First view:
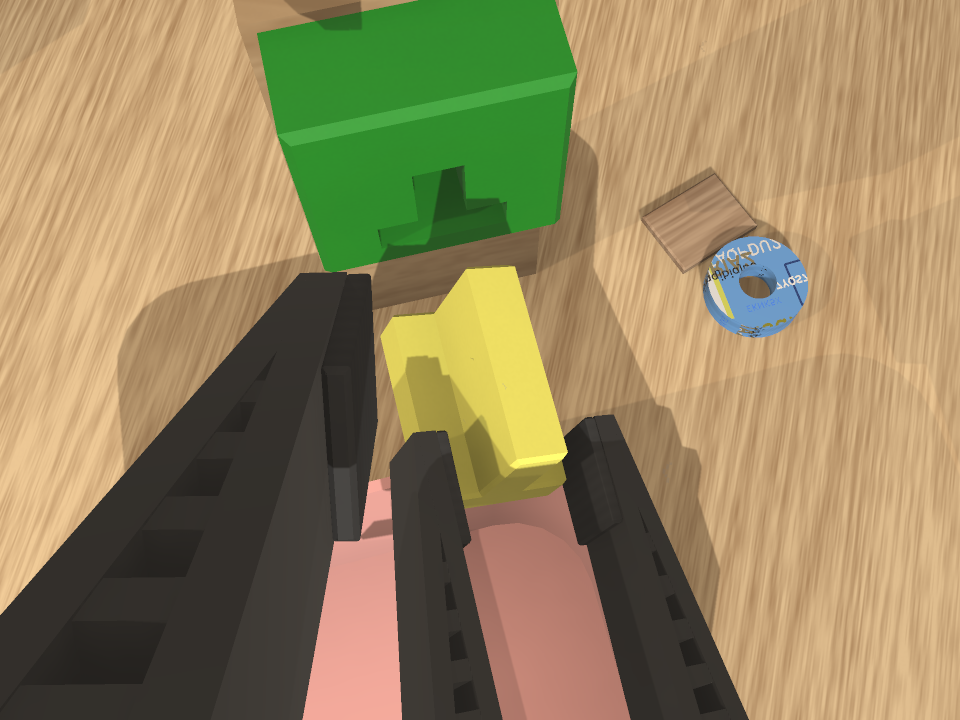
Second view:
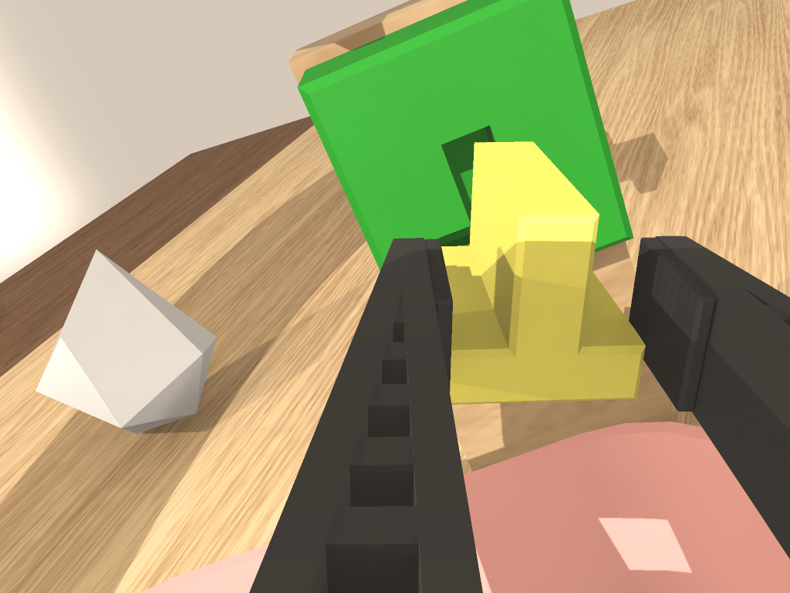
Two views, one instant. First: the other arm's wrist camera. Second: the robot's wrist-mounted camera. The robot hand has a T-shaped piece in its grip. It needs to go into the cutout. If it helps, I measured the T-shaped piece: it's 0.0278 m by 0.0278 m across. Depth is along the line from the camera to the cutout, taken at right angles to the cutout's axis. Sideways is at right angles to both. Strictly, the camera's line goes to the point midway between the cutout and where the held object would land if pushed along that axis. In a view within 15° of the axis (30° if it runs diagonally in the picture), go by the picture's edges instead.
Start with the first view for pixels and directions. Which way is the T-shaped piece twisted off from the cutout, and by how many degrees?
Clockwise, 22°
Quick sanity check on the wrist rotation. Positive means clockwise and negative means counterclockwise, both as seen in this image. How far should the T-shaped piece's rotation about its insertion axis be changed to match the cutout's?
-22°
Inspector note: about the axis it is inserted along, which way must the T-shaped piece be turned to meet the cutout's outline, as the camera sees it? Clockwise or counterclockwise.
counterclockwise
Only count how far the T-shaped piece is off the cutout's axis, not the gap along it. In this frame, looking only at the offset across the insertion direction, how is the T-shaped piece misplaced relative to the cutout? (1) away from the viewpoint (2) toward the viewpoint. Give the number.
2
